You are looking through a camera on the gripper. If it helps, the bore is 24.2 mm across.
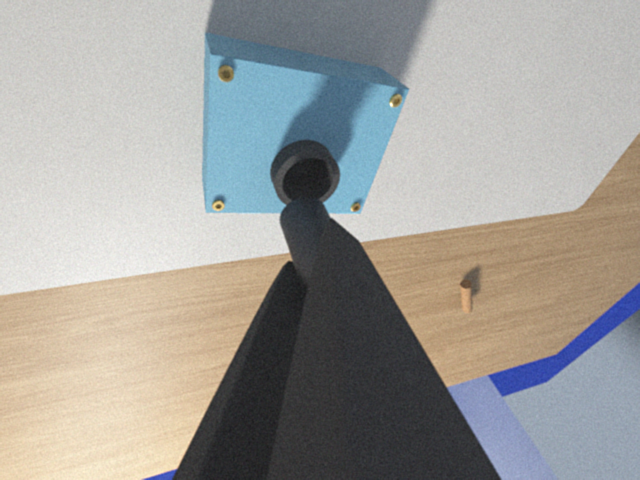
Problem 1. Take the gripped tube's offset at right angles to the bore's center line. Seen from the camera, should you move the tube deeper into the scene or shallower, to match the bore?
Shallower

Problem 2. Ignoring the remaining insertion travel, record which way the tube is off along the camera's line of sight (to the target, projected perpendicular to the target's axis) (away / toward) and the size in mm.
Away, 7.6 mm

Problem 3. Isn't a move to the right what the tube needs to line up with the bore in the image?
Yes
